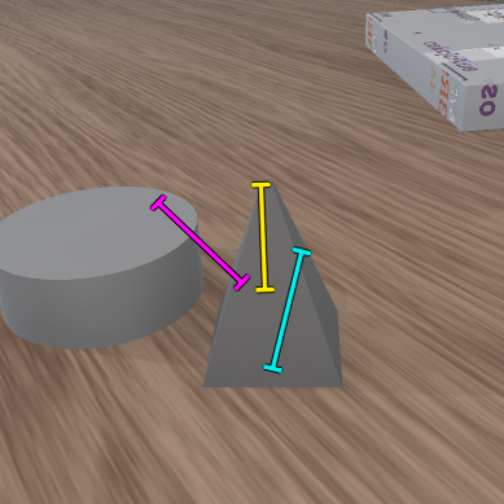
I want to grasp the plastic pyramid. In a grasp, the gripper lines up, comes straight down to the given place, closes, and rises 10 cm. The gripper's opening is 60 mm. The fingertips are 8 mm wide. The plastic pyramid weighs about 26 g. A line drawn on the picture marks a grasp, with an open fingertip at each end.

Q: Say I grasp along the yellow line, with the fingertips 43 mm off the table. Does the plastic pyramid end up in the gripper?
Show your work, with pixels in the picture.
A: Open fingertips: [261, 184] and [265, 289]
Way in: clear.
The fingers overlap it by 10 mm from their tips.
Width at the pads: 8 mm
Once gripped, the pads press on it about 20° from head-on.
Weight: about 26 g
Center of mass: [272, 306], 1 mm horizontally from the middle of where it's gripped
The pads can hold that.
Answer: Yes
